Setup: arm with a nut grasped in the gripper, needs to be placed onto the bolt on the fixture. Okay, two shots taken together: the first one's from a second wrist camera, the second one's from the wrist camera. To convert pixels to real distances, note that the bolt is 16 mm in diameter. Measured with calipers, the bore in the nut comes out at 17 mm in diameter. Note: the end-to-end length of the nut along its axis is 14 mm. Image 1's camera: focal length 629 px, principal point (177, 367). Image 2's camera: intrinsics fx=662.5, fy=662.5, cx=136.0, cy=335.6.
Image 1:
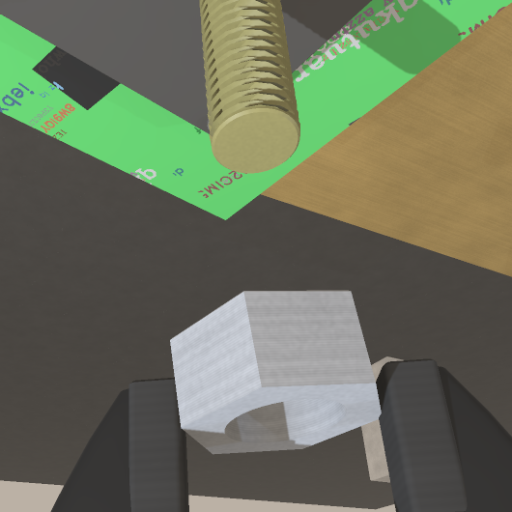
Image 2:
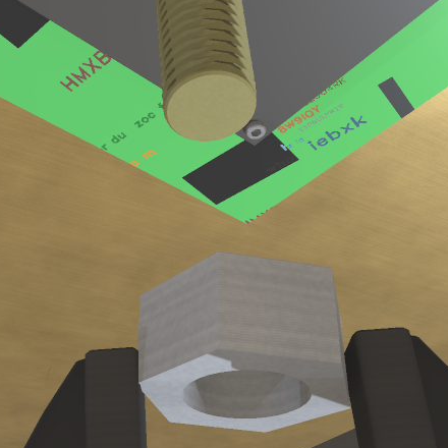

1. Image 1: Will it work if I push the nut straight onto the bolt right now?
No. Swing the nut's rear end 4° left, pivoting on its leading end. Shift the nut 1 mm right and 1 mm away from the camera. Then push it straight on.
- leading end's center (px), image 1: (268, 336)
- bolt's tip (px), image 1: (255, 144)
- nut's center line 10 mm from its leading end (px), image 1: (280, 398)
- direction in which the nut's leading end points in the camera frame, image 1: [-0.12, -0.90, 0.42]
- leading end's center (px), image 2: (243, 307)
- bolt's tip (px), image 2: (210, 110)
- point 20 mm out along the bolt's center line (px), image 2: (220, 204)
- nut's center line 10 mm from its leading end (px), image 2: (244, 371)
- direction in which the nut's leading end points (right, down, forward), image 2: [0.05, -0.89, 0.45]
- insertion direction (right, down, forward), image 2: [-0.03, -0.88, 0.47]
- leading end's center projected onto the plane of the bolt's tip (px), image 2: (219, 113)
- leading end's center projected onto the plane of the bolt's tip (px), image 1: (246, 141)

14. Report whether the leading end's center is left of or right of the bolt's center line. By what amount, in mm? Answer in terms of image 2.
1 mm right

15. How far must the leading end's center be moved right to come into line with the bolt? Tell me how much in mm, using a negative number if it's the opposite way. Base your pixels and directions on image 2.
-1
